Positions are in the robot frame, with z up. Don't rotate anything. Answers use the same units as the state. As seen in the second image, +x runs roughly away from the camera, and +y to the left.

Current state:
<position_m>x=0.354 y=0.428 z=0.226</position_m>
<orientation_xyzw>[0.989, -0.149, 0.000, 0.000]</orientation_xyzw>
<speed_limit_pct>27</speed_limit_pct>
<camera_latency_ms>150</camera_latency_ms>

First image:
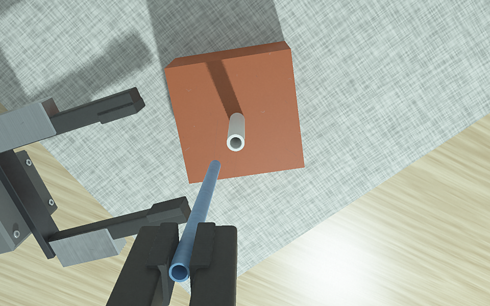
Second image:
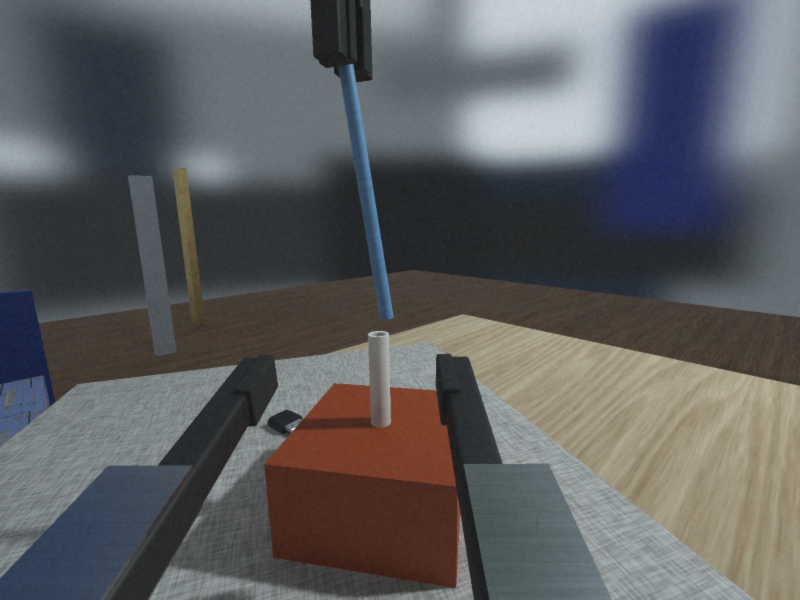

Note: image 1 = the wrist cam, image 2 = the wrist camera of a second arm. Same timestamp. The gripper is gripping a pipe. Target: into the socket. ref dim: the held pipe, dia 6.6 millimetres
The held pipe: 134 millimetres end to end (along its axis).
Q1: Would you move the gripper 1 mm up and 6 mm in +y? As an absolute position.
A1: x=0.354 y=0.434 z=0.227
